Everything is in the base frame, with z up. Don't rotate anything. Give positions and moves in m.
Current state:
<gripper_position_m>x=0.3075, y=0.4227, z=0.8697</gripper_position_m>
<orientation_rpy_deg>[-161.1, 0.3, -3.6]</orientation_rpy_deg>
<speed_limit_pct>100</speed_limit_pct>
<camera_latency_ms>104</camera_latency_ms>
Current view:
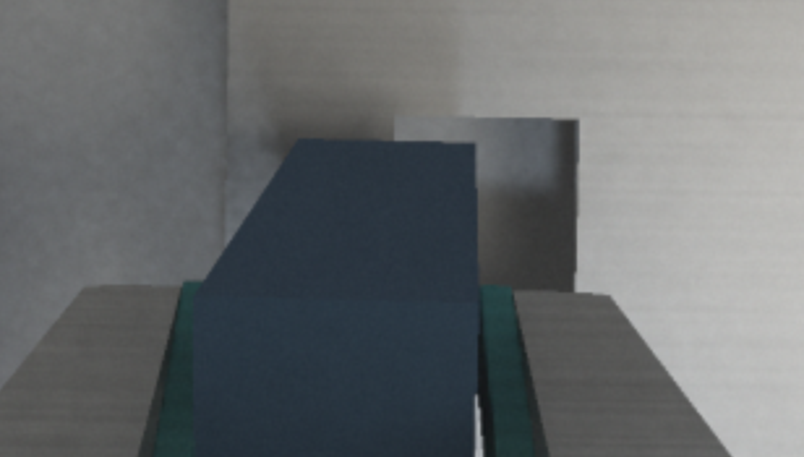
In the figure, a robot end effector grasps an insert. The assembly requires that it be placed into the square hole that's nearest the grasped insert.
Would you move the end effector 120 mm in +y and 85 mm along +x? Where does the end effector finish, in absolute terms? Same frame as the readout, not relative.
x=0.3925, y=0.5427, z=0.8697
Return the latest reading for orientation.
[-161.1, 0.3, -3.6]
